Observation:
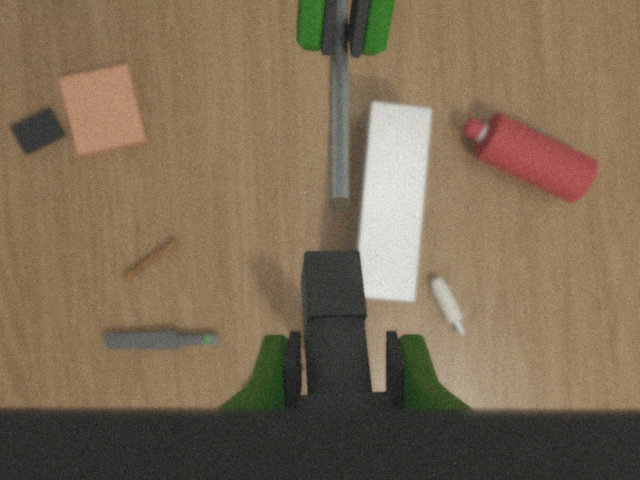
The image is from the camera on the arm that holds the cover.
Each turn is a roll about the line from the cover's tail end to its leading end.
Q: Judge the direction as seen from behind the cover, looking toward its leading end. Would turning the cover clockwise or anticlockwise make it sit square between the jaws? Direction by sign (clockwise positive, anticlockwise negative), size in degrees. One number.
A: -7

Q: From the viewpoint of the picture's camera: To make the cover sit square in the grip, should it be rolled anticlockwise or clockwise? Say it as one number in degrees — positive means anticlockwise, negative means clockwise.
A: 7

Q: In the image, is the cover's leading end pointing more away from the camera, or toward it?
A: away
